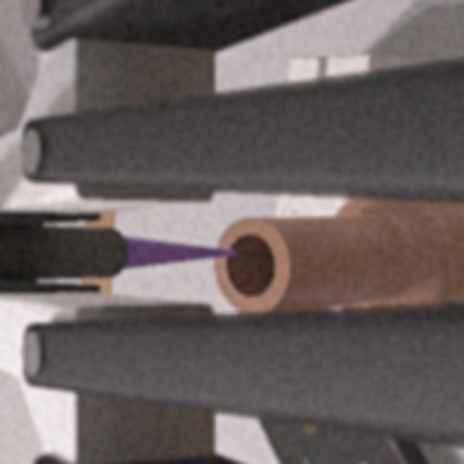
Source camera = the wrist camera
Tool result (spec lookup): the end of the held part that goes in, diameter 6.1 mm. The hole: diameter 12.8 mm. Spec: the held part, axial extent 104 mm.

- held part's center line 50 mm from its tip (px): (49, 252)
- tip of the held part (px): (232, 252)
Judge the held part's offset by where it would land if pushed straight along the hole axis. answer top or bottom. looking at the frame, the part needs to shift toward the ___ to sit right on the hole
bottom
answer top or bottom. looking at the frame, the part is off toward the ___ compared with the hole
top
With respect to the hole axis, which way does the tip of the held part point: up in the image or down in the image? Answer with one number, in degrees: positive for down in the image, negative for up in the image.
1.2
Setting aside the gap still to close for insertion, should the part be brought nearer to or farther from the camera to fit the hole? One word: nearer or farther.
farther
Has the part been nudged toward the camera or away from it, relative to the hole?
Toward it
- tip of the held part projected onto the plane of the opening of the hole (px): (275, 251)
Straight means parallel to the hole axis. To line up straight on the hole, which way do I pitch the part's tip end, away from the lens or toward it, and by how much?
Toward the lens, 10.8°
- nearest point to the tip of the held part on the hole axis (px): (207, 267)
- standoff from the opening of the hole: 11.9 mm
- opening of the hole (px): (250, 265)
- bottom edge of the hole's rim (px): (251, 297)
